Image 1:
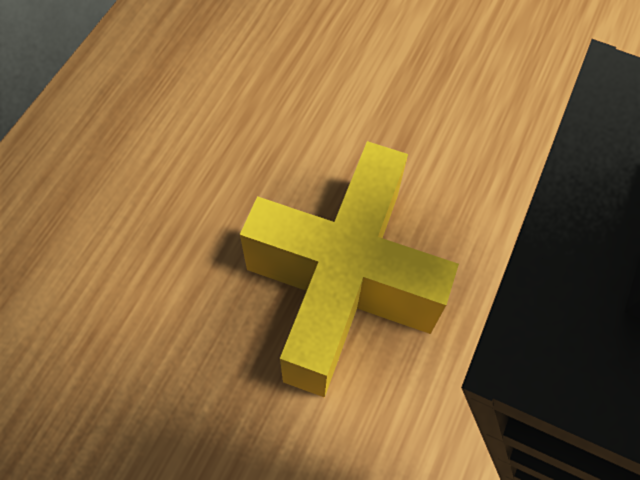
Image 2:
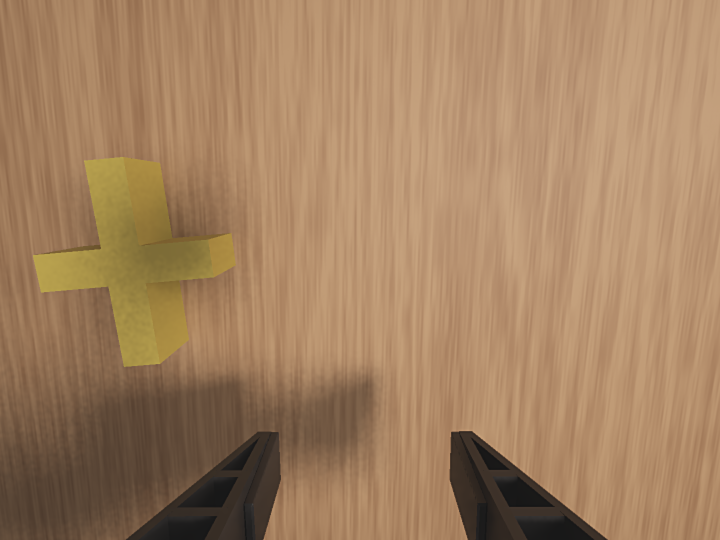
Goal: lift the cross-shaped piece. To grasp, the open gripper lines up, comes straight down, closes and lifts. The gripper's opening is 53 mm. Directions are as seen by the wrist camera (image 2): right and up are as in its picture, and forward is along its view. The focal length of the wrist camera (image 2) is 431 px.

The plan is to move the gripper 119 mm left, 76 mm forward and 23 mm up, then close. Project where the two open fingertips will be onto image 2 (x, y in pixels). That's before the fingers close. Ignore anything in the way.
(65, 342) and (173, 341)

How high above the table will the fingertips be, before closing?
-1 mm

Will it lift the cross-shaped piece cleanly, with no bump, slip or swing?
No

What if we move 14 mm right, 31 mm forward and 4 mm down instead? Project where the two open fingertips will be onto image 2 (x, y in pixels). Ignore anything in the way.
(330, 432) and (468, 432)

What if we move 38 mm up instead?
(280, 333) and (449, 332)

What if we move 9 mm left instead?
(250, 455) and (420, 454)

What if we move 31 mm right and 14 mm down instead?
(380, 499) and (550, 499)

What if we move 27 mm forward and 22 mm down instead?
(293, 484) and (434, 483)

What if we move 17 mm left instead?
(225, 455) and (394, 455)

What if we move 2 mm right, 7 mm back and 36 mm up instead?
(282, 345) and (462, 344)

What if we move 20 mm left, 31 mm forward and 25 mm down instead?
(244, 484) and (381, 484)
